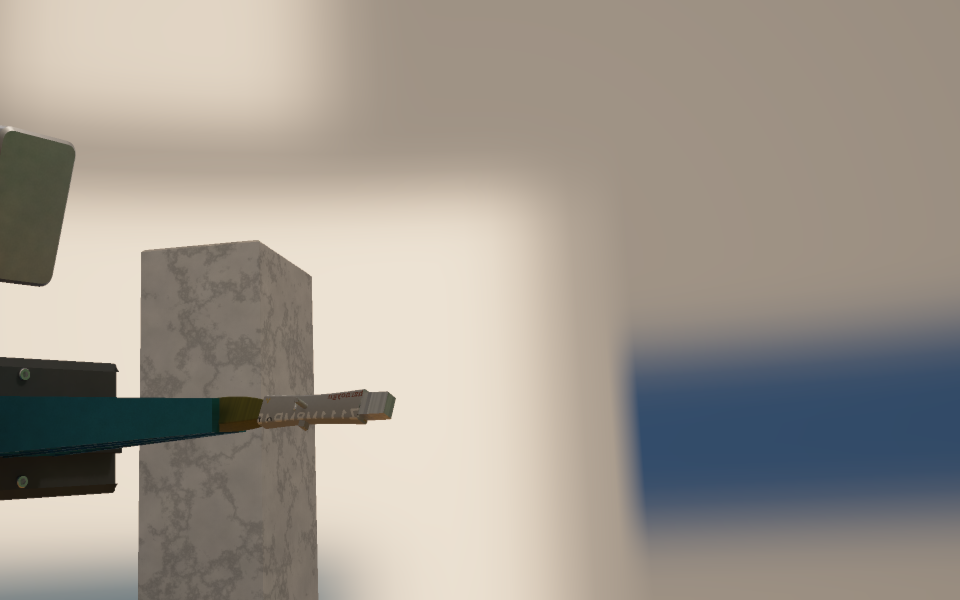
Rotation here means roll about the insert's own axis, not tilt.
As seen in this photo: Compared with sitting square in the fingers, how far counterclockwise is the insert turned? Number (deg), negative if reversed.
-24
